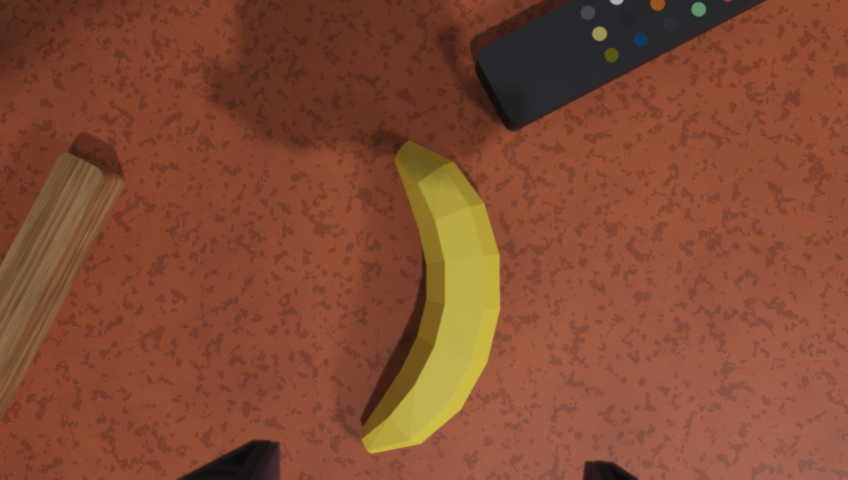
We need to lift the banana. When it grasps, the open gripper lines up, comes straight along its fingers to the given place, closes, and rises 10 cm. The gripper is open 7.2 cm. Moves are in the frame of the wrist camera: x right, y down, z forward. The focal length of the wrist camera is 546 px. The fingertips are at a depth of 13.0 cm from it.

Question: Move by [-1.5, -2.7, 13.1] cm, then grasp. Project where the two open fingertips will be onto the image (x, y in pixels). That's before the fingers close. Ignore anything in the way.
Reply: [321, 293] and [471, 301]

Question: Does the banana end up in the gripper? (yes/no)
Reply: no
